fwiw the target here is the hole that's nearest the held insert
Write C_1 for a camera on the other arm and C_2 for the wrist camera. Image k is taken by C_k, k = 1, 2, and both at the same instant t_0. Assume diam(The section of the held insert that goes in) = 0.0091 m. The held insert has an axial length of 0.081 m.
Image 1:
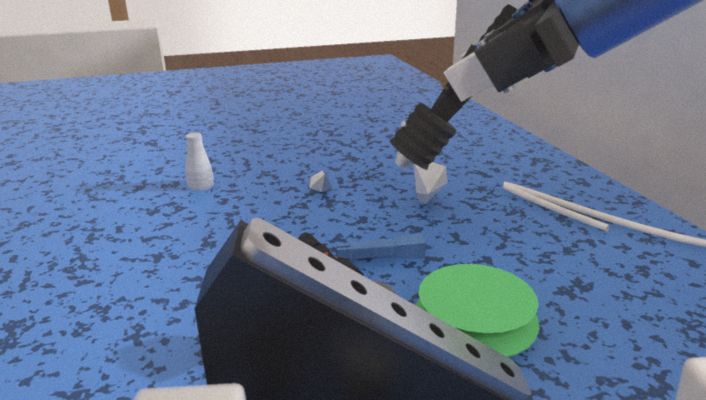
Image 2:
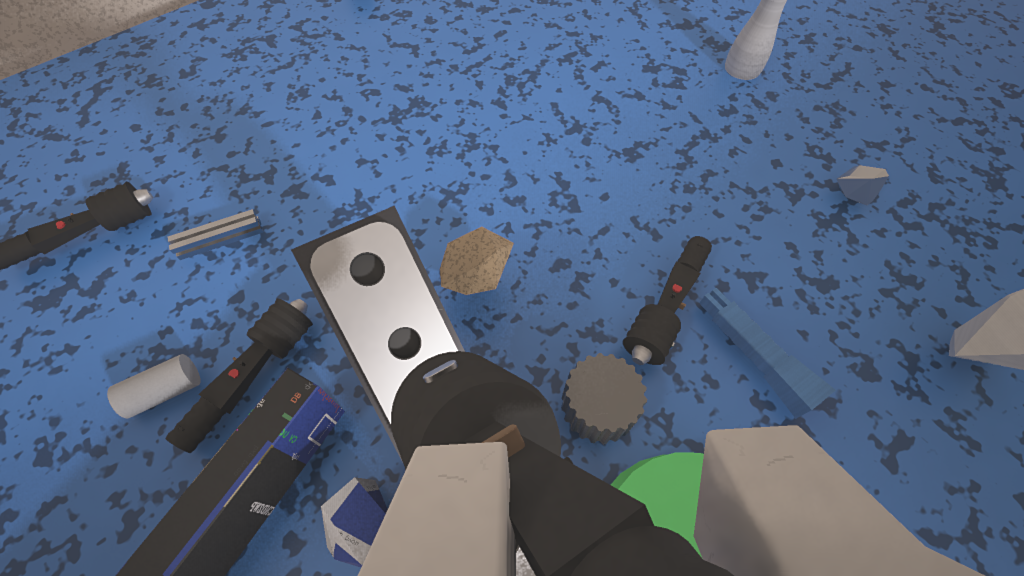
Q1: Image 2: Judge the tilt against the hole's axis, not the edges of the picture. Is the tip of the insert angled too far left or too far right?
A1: Too far left

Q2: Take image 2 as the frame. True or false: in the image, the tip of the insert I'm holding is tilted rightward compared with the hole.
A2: False

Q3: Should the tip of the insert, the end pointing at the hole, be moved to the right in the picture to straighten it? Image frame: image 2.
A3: Yes

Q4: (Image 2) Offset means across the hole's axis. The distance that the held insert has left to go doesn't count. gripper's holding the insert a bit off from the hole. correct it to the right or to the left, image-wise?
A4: to the left

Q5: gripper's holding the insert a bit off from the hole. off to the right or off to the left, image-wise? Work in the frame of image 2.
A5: to the right

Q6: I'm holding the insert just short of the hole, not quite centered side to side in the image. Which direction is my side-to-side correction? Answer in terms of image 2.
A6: Leftward.

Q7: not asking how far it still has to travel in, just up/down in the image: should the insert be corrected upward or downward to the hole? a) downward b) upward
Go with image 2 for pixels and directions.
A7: b

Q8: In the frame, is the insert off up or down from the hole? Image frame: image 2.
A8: down

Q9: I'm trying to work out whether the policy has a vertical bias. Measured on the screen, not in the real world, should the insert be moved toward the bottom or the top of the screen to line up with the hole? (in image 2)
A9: Top
